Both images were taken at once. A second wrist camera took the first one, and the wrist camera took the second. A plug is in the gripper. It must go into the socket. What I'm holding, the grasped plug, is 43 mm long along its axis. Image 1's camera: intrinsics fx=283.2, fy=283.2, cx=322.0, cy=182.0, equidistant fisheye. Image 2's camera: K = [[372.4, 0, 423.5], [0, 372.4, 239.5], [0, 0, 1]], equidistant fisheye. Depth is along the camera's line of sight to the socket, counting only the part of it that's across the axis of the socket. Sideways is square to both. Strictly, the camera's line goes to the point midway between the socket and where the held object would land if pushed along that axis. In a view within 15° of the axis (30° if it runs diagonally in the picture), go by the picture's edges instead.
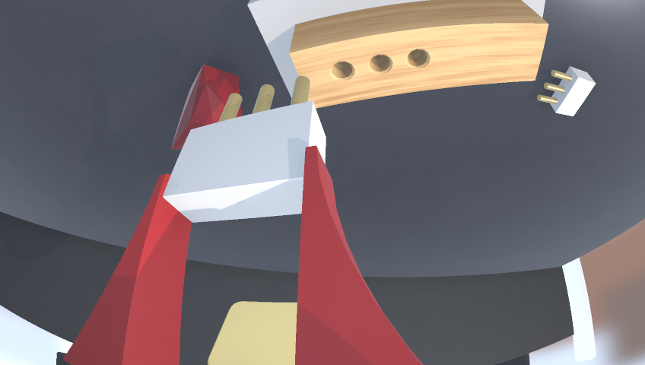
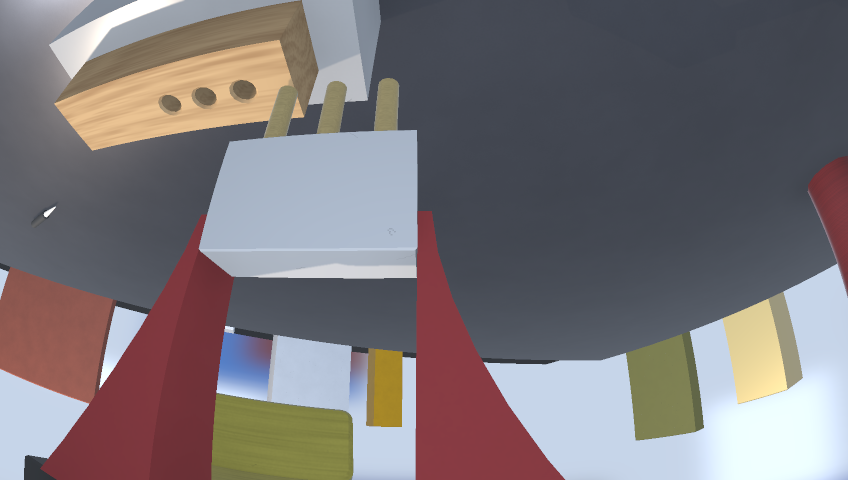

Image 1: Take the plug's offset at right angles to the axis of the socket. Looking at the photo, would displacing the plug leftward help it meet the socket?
No

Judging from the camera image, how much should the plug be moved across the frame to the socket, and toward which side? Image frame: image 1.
35.3 mm toward the right

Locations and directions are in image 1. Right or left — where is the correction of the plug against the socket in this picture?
Right

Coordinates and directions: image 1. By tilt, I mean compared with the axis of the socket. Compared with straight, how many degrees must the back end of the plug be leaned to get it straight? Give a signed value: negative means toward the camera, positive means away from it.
+3°

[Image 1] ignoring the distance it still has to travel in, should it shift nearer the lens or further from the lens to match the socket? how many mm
nearer the lens, 9.9 mm

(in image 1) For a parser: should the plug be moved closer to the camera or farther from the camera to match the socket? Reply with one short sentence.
It should be moved closer to the camera.

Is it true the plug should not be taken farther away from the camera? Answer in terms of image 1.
Yes
